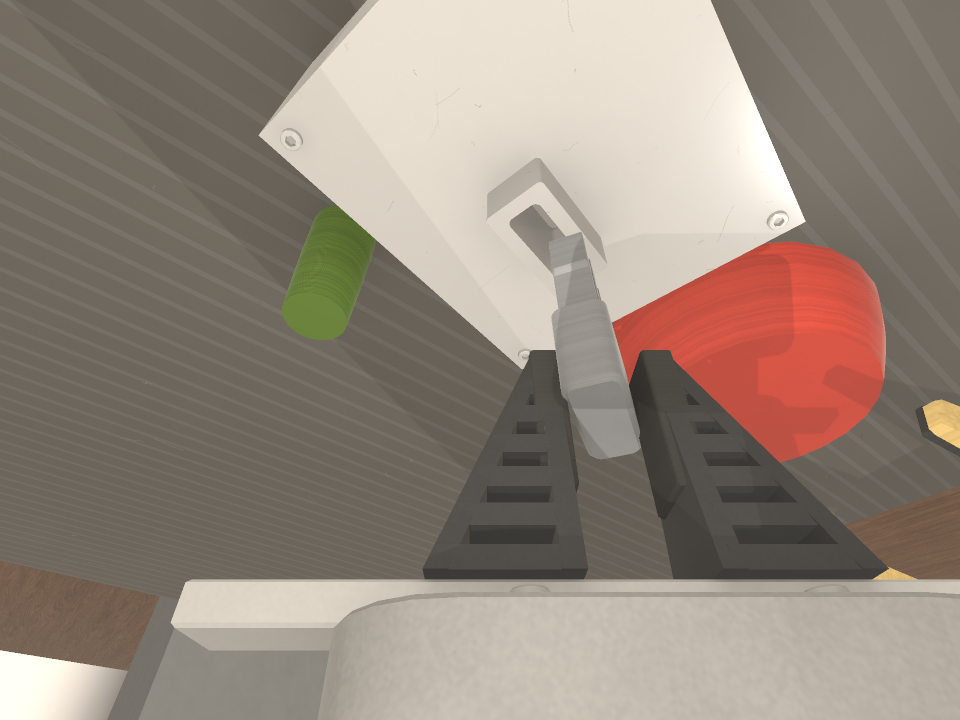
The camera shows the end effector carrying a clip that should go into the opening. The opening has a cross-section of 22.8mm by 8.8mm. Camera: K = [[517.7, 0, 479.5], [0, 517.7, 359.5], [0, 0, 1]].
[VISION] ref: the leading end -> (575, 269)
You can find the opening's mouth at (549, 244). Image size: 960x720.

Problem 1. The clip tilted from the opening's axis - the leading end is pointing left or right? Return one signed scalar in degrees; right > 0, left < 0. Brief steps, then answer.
Leading end at (575, 269)
30 mm back along its center line: (593, 362)
If it were straight, that would be at (591, 359)
The difference has a component of 2.1 px right
At about 5.1 px/mm, that's 2.1 / 5.1 = 0.4 mm
Its rear end leans asin(0.4 / 30) = 1° that way, so its leading end points left
Answer: -1
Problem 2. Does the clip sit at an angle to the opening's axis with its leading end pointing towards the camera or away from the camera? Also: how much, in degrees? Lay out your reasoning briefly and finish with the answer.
Leading end at (575, 269)
30 mm back along its center line: (593, 362)
If it were straight, that would be at (591, 359)
The difference has a component of 2.9 px away from the camera
At about 3.37 px/mm, that's 2.9 / 3.37 = 0.9 mm
Its rear end leans asin(0.9 / 30) = 2° that way, so its leading end points towards the camera
Answer: towards, 2 degrees
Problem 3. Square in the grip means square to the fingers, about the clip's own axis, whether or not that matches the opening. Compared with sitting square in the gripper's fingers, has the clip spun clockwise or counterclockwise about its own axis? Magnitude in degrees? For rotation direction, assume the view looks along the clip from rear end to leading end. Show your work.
Across its leading end, its midline runs from (559, 273) to (591, 264)
Square in the fingers, that would run from (558, 269) to (591, 269)
So it's rolled about 22° counterclockwise
Answer: counterclockwise, 22 degrees
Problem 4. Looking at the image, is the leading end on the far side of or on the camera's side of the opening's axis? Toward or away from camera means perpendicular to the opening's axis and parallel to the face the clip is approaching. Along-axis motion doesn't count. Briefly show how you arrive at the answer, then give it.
Leading end at (575, 269), opening at (549, 244)
Gap along the axis ≈ 7.0 mm
Pushed straight in, it lands at (572, 252)
Its miss has a component of 11.8 px away from the camera
Scale that way ≈ 3.37 px/mm
Offset = 11.8 / 3.37 = 3.5 mm
Answer: far side
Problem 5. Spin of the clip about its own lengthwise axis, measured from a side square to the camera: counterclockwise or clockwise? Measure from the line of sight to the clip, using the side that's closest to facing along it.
counterclockwise
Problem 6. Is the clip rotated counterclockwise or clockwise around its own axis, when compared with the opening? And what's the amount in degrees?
clockwise, 18 degrees
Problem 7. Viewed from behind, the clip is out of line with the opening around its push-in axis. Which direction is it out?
Clockwise
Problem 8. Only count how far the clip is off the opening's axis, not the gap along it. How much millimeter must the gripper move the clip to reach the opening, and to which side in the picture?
5.3 mm to the left
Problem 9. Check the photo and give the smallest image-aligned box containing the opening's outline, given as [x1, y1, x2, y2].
[506, 201, 589, 282]
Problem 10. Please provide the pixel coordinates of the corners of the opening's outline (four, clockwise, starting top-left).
(506, 222), (537, 201), (589, 264), (559, 282)
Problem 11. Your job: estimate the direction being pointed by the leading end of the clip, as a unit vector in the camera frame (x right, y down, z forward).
[0.00, -0.74, 0.67]
